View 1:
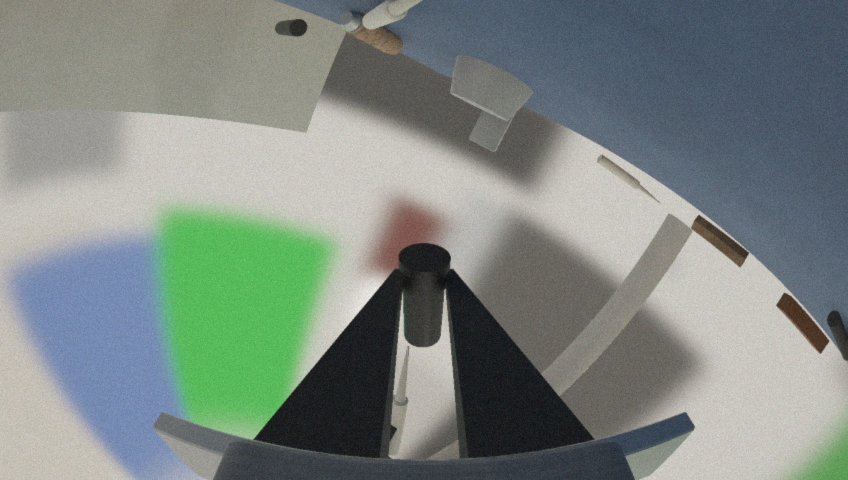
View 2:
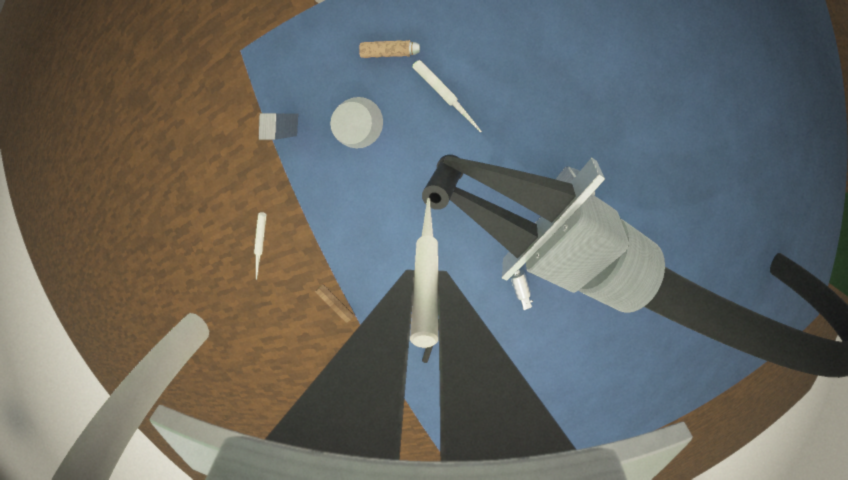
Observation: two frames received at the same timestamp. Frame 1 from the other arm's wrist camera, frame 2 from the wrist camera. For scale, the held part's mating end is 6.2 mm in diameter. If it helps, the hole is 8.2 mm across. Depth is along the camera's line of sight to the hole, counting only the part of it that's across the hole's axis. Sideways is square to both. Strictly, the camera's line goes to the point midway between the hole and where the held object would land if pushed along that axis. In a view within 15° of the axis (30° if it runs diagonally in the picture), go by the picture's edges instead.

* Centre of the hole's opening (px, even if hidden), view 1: (422, 333)
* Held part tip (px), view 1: (408, 346)
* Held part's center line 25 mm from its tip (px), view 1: (402, 380)
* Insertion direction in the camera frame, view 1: [0.02, -0.86, -0.51]
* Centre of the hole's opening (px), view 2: (435, 197)
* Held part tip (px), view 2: (428, 198)
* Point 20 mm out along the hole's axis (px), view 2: (426, 215)
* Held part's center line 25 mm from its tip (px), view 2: (427, 224)
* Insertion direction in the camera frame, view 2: [0.30, -0.62, 0.73]
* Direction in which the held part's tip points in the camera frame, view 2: [0.03, -0.63, 0.77]
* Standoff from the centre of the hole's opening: 14.0 mm
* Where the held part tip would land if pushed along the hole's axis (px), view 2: (434, 187)
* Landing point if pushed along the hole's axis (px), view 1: (408, 328)
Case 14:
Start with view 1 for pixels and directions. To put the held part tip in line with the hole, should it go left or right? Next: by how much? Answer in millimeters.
7.0 mm right
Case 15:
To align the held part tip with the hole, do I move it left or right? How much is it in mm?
7.0 mm right
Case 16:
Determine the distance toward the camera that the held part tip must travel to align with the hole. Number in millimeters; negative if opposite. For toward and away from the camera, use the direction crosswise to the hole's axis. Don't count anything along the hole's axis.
+3.5
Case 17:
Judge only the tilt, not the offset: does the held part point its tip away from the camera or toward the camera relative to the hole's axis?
Away
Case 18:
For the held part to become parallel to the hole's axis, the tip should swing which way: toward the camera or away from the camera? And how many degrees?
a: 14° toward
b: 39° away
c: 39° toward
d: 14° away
a
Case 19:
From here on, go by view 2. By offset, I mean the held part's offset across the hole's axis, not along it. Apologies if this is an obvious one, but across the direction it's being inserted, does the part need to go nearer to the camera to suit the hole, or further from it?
further
